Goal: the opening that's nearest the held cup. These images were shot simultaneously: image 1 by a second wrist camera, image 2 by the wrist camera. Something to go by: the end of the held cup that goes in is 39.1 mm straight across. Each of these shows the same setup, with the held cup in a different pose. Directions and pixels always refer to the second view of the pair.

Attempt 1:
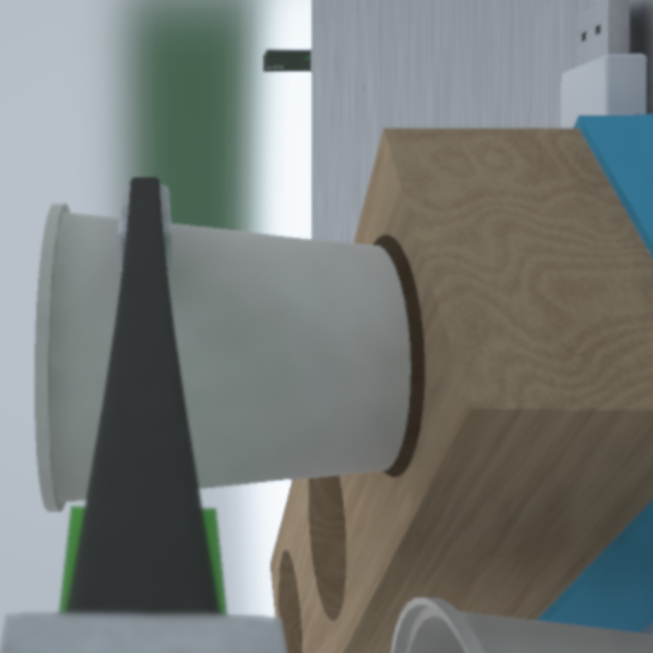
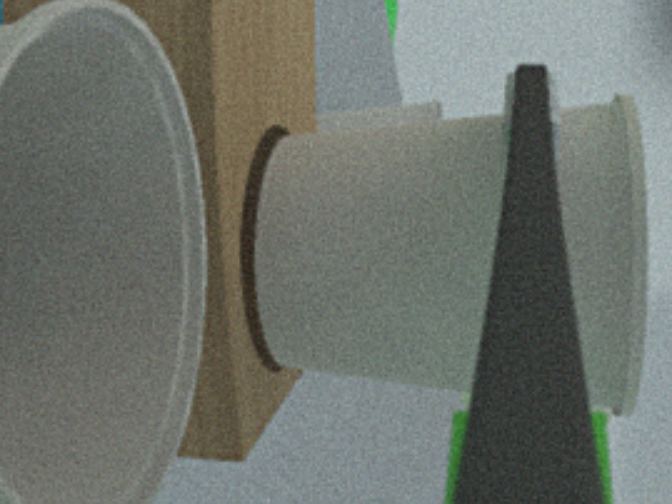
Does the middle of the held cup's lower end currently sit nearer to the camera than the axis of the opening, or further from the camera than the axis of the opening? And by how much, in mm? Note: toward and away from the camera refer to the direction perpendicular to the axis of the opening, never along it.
nearer, 0.6 mm
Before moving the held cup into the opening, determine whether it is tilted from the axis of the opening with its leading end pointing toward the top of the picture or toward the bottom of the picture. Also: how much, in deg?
0°
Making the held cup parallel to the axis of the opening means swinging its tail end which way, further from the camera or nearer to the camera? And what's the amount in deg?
0°
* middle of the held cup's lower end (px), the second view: (289, 251)
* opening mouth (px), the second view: (279, 248)

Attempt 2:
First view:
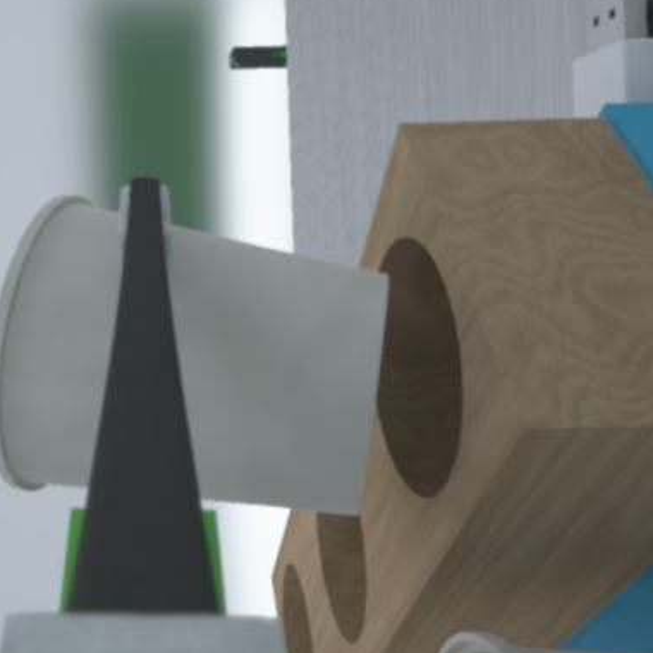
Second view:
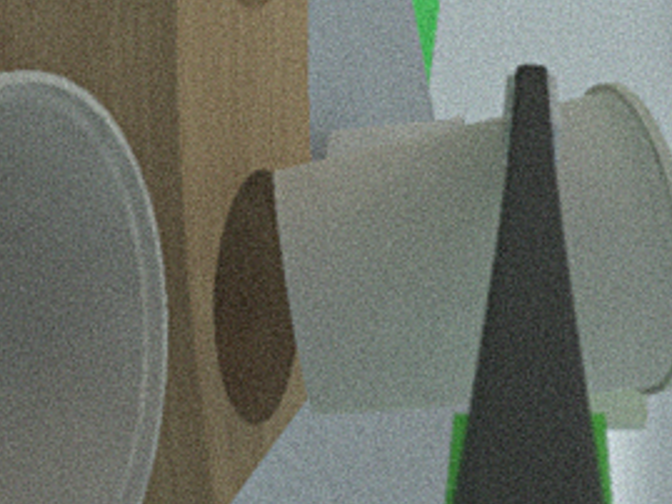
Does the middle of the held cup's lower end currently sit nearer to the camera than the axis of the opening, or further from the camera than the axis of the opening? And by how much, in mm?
nearer, 4.4 mm
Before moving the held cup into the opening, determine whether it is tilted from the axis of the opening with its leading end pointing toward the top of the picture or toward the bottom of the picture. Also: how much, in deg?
down, 11°
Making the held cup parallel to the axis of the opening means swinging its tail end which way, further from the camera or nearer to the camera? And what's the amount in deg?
nearer, 16°
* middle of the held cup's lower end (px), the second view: (293, 293)
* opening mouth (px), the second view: (263, 297)

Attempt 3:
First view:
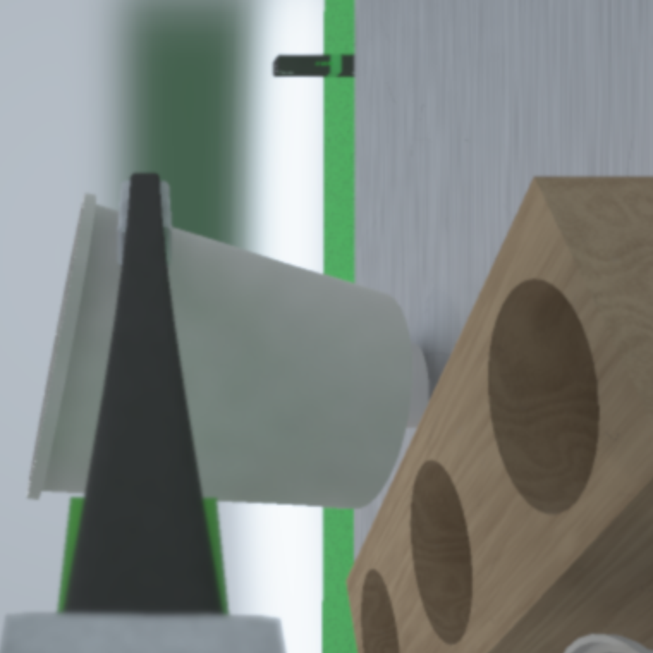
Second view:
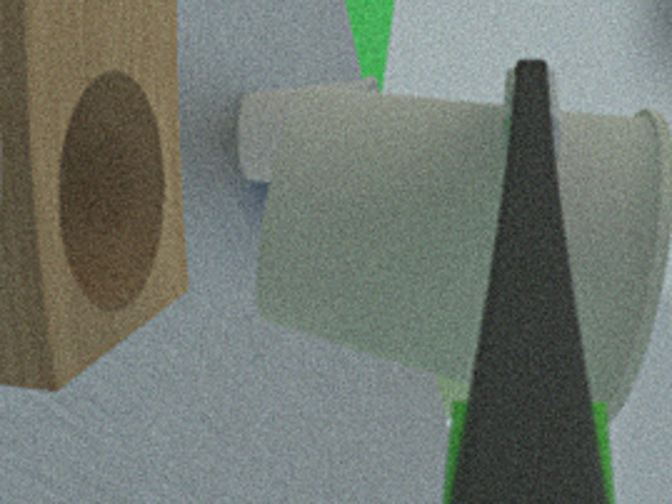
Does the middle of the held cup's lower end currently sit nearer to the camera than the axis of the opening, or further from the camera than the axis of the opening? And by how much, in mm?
nearer, 1.7 mm
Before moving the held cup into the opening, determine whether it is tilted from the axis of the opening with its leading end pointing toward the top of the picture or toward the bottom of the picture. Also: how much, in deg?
up, 11°
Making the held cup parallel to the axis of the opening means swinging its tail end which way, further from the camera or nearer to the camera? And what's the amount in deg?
nearer, 6°
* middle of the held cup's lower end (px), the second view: (288, 203)
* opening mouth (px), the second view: (117, 191)

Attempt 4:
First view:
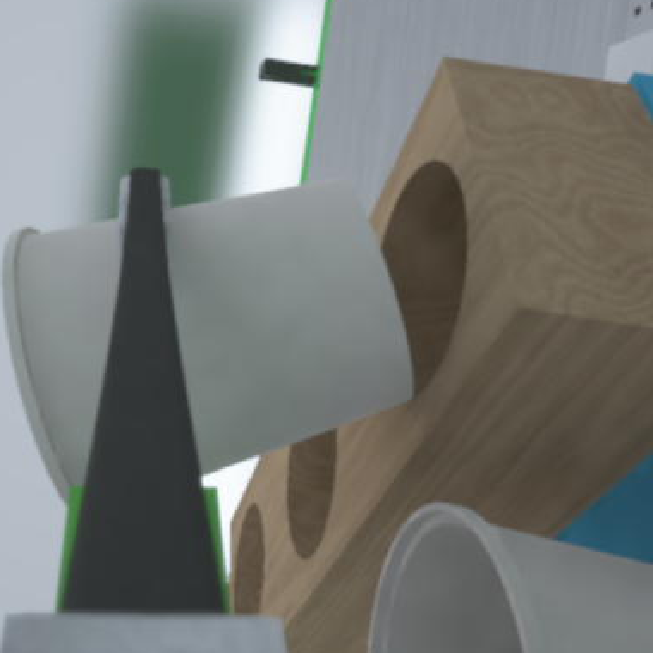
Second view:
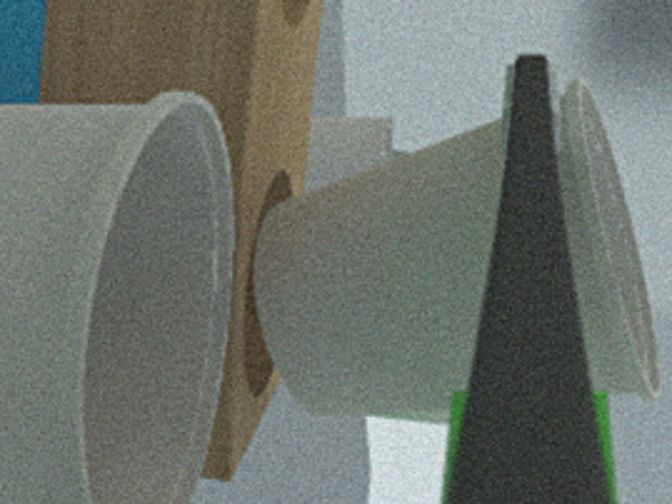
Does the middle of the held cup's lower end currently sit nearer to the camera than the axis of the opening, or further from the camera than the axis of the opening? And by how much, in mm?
nearer, 4.4 mm
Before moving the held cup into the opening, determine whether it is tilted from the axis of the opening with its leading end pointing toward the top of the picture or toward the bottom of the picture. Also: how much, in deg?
down, 17°
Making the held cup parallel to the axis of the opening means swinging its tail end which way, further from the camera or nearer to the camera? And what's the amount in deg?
further, 19°
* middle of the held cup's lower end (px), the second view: (311, 308)
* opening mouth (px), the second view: (270, 283)

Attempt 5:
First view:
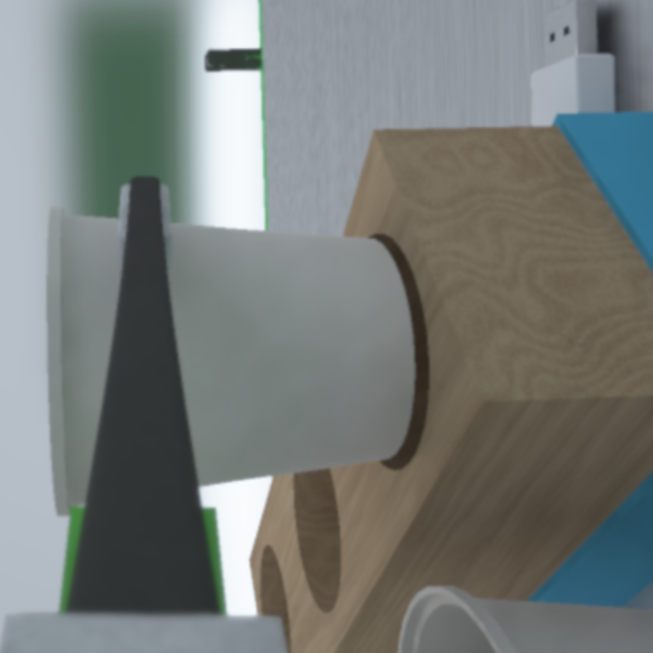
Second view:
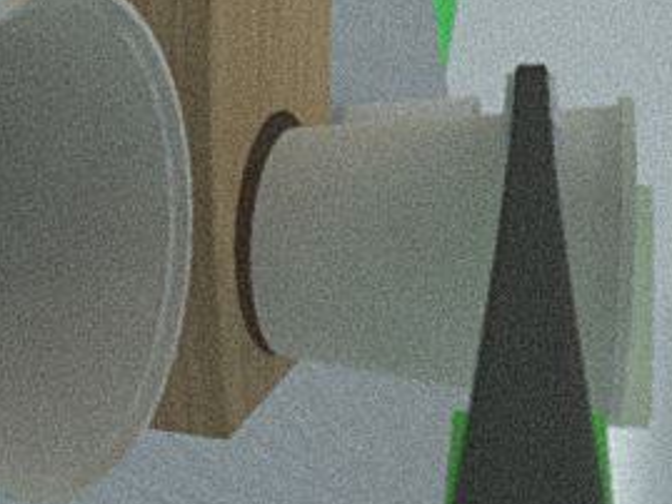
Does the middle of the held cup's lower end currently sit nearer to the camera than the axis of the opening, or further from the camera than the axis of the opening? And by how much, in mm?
0.0 mm
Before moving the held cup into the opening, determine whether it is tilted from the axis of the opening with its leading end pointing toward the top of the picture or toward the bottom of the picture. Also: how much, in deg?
0°
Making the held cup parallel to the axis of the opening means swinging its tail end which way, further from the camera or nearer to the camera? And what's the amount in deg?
0°
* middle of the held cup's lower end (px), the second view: (292, 241)
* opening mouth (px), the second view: (280, 232)
